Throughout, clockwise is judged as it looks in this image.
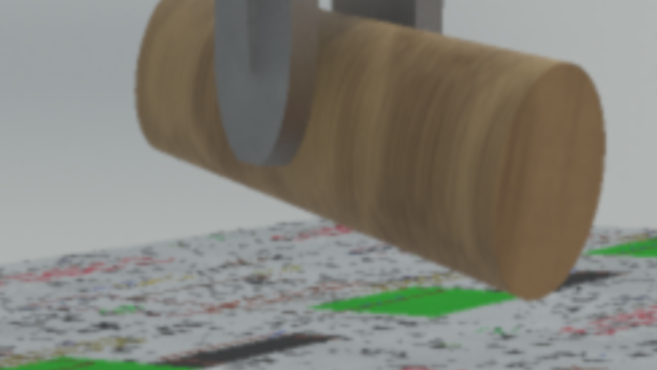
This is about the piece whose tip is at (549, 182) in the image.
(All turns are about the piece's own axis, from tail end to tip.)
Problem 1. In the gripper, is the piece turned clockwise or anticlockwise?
Clockwise
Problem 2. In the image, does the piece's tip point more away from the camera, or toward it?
Toward
